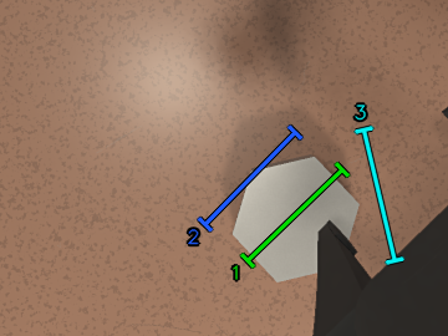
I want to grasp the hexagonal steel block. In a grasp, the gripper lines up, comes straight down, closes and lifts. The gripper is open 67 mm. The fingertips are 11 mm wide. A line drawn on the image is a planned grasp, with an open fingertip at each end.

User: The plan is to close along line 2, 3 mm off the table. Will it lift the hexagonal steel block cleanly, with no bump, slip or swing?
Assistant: No
